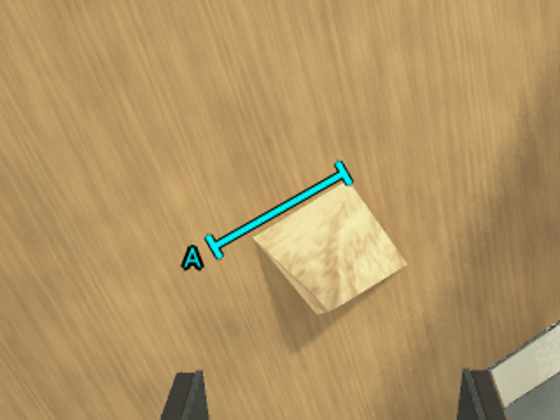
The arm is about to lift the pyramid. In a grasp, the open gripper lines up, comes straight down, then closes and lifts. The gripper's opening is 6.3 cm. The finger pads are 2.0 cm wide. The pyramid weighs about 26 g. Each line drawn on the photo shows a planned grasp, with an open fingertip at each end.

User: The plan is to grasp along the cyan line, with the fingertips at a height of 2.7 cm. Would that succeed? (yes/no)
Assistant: no
